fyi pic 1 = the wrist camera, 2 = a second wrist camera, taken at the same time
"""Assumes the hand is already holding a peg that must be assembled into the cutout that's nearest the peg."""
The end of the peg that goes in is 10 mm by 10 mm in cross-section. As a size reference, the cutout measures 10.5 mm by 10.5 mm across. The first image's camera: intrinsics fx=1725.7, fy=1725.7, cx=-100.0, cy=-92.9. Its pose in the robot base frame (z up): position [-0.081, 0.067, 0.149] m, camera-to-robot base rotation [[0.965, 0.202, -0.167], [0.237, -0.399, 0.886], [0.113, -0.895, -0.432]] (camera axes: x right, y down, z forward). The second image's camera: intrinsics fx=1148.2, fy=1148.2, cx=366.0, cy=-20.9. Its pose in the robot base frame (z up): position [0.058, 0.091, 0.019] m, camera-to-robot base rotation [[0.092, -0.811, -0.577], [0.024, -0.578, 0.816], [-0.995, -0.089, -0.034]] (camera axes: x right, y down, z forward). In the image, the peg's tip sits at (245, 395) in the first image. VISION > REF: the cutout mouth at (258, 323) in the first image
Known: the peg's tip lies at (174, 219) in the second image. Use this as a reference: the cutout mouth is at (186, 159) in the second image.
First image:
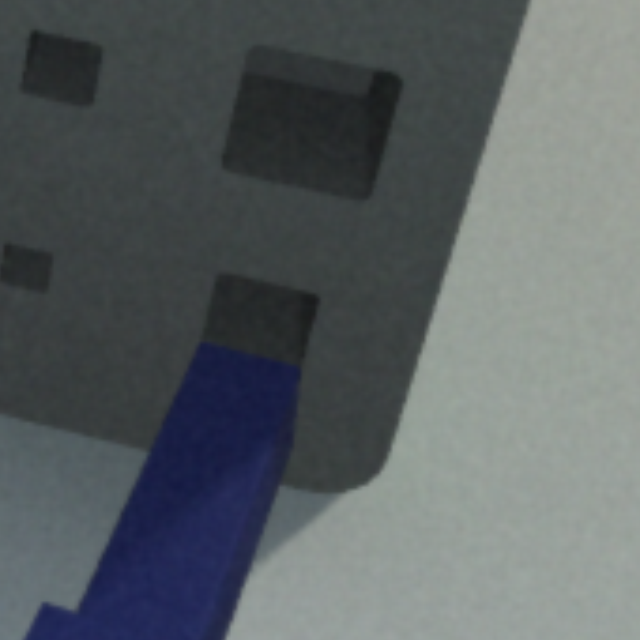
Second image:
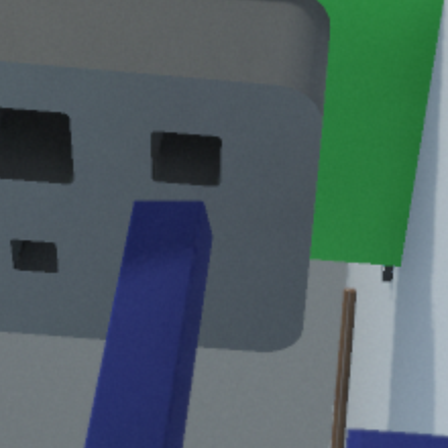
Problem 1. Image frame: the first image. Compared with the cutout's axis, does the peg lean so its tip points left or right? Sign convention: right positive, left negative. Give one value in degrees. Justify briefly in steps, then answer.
Tip at (245, 395)
30 mm back along its center line: (157, 614)
If it were straight, that would be at (226, 635)
The difference has a component of 70.7 px left
At about 12.49 px/mm, that's 70.7 / 12.49 = 5.7 mm
Its back end leans asin(5.7 / 30) = 11° that way, so its tip points right
Answer: 11
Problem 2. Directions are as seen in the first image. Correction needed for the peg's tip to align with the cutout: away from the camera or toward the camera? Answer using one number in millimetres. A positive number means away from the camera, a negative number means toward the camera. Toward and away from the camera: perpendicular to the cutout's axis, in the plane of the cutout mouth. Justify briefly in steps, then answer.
The first image: tip at (245, 395), cutout at (258, 323)
The second image: tip at (174, 219), cutout at (186, 159)
Let g be the gap along the axis, d the offset away from the first image's camera, and s the offset to the right in the first image
s ≈ -0.7 mm
In the first image it looks 6.9 mm out along the axis: 0.6 g + 0.8 d = 6.9
In the second image it looks 8.7 mm out along the axis: 0.7 g - 0.2 d - 0.68 s = 8.7
Solving: g = 11.7 mm, d = -0.2 mm
Answer: 0.2
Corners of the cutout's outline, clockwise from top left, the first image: (217, 270), (321, 295), (299, 375), (198, 351)
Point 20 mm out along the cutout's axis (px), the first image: (249, 456)
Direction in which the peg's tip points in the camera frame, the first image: [0.41, -0.36, 0.84]
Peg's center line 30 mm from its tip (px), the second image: (138, 427)
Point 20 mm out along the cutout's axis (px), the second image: (163, 262)
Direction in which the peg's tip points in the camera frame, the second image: [0.03, -0.72, 0.70]
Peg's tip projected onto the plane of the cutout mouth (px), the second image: (186, 162)
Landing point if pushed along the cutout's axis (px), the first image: (251, 322)
